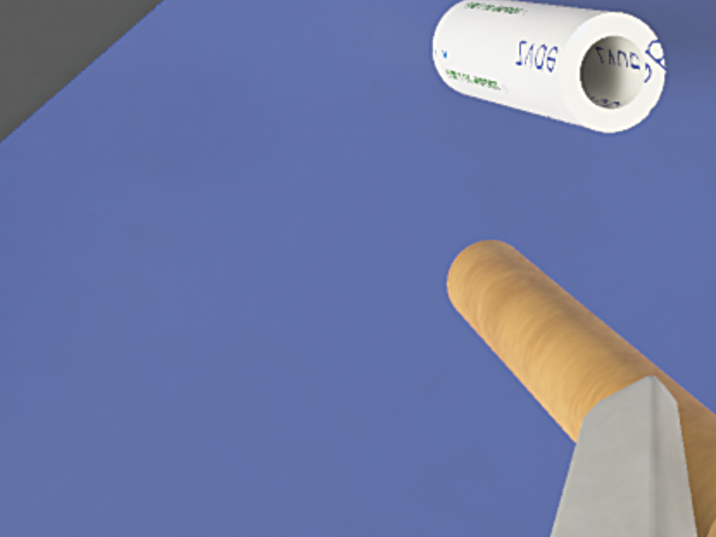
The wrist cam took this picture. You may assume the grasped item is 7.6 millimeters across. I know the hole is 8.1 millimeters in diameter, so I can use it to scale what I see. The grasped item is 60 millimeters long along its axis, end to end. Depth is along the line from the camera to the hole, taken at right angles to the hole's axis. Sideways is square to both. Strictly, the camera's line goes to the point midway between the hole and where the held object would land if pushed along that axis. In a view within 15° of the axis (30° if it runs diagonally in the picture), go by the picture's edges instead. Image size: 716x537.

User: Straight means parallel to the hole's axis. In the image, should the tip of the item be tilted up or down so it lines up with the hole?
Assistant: down
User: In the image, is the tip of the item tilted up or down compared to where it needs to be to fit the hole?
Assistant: up
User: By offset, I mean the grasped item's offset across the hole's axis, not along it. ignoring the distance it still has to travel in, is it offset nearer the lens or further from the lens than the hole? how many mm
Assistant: nearer the lens, 13.6 mm
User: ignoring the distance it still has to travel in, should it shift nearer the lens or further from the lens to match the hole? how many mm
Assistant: further from the lens, 13.6 mm
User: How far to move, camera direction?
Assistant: 13.6 mm away from the camera.
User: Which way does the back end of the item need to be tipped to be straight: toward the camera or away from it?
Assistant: The back end needs to be tipped away from the camera.
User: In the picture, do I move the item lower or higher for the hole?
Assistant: Move it higher in the picture.
